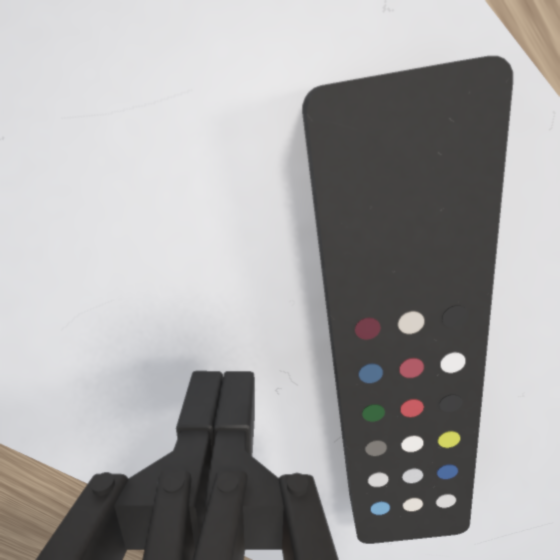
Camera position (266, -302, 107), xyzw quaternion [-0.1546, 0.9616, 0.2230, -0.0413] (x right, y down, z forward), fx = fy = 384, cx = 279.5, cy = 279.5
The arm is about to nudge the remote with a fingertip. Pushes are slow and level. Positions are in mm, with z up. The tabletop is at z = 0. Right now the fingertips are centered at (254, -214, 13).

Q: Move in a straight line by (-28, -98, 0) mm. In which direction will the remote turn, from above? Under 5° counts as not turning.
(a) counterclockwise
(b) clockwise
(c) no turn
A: b
